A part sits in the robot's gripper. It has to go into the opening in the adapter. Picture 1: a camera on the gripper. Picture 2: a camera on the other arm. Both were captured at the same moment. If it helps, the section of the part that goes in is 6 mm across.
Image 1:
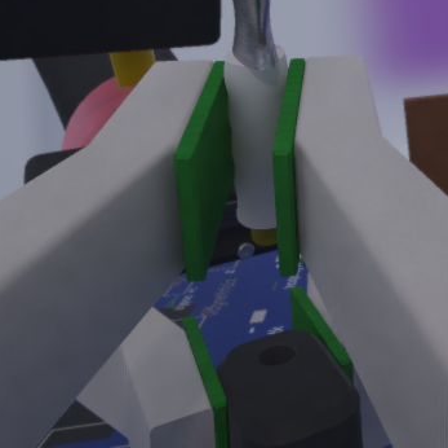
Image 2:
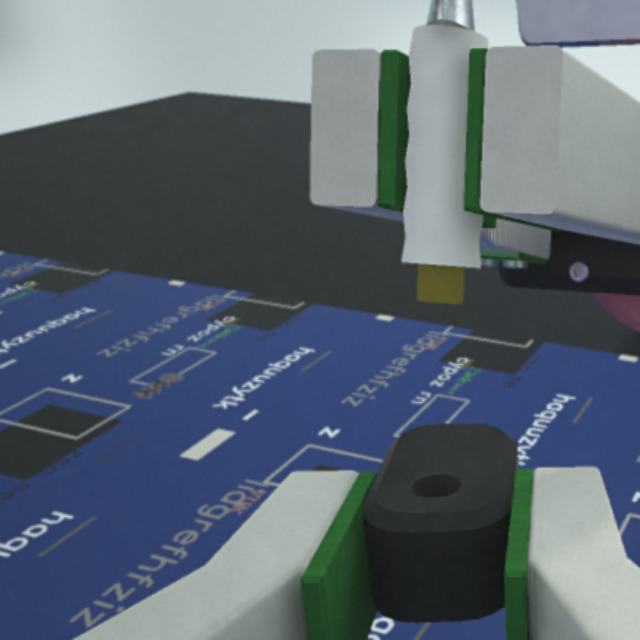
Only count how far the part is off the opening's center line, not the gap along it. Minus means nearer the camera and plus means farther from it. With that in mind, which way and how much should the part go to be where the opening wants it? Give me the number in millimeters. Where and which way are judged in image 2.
-5.6 mm

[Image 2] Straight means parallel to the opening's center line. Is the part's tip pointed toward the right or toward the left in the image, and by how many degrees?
Toward the left, 6°

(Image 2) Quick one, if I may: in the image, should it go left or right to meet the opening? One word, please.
left

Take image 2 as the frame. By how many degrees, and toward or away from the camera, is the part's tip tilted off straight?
13 degrees, toward the camera.
